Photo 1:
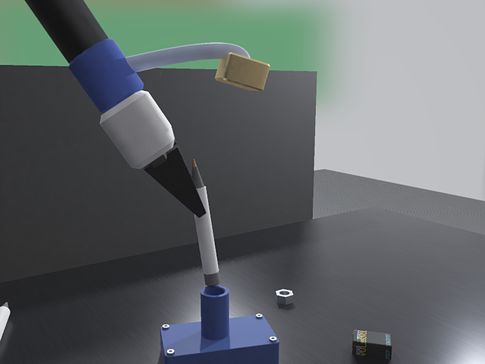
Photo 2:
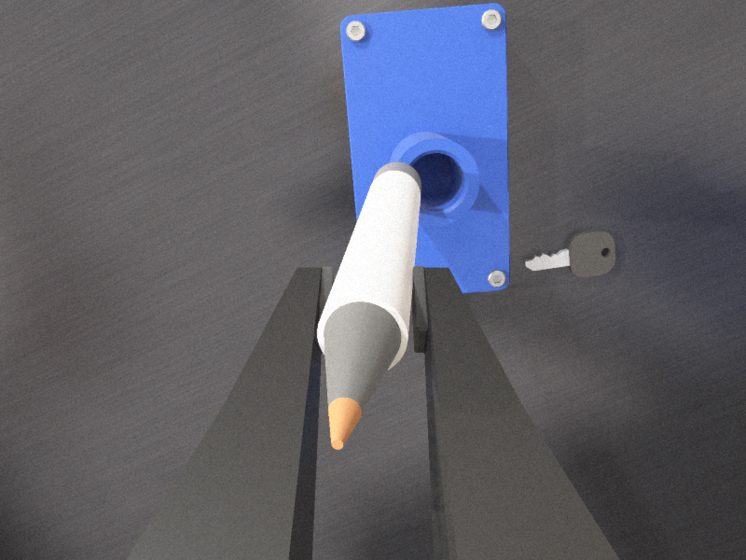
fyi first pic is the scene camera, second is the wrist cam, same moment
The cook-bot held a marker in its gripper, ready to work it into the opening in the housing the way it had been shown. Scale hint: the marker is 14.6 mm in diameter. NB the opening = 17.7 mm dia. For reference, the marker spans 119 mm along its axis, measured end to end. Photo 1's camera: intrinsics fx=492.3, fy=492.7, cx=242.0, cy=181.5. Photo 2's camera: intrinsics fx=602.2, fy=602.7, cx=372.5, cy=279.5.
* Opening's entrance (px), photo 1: (214, 291)
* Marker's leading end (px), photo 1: (213, 283)
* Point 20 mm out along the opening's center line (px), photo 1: (214, 270)
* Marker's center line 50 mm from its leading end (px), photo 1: (204, 232)
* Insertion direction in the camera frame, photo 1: [0.00, 0.98, 0.20]
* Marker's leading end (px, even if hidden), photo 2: (397, 185)
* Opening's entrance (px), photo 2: (436, 183)
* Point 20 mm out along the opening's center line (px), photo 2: (443, 192)
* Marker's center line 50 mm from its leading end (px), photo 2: (383, 243)
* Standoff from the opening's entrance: 0.21 cm
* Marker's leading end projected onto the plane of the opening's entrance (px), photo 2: (397, 184)
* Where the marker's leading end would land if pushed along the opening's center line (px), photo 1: (213, 286)

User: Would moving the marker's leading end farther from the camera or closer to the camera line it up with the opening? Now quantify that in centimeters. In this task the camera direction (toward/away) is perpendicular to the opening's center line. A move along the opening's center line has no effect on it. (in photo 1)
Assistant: Closer, 1.17 cm

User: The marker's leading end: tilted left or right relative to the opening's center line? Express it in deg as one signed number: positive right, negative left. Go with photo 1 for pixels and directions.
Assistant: +8

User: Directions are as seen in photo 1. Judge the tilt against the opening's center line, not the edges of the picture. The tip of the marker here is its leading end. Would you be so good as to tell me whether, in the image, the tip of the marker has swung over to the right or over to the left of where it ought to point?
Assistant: It has swung 8° over to the right.

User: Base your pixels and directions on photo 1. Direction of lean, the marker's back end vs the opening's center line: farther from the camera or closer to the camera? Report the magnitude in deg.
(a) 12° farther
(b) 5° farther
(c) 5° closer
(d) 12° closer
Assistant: b

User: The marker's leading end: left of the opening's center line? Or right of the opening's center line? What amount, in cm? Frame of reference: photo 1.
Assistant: Left, 0.16 cm

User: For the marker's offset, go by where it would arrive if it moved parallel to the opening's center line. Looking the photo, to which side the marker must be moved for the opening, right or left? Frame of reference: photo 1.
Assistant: Right

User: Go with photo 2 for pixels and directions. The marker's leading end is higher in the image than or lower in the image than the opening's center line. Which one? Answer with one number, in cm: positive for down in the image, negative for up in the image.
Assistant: +0.04
